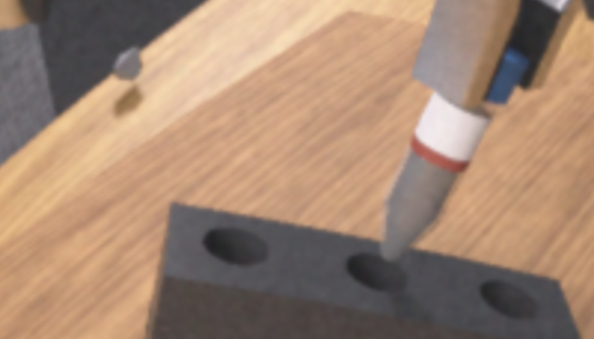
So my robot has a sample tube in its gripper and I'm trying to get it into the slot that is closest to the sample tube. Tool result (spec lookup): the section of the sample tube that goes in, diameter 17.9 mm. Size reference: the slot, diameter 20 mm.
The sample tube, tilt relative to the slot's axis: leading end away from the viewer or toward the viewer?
Toward

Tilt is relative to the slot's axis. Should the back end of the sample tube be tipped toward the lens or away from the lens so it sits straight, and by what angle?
Toward the lens, 8°

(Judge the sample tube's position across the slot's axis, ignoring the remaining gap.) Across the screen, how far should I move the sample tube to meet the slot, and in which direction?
1.6 mm to the left

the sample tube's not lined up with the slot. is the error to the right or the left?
to the right

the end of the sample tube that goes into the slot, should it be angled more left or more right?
right

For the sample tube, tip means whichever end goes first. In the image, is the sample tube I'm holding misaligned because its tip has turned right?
No

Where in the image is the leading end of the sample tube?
[388, 257]

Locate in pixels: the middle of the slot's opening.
[377, 272]

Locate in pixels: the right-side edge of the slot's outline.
[408, 283]

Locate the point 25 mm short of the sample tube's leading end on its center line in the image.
[423, 186]

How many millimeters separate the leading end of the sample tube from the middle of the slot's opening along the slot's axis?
4.6 mm

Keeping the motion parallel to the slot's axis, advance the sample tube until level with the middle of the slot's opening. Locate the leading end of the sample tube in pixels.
[384, 269]

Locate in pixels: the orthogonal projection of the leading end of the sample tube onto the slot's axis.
[381, 259]

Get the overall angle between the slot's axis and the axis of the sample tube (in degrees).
9

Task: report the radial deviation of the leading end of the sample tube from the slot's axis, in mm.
3.3
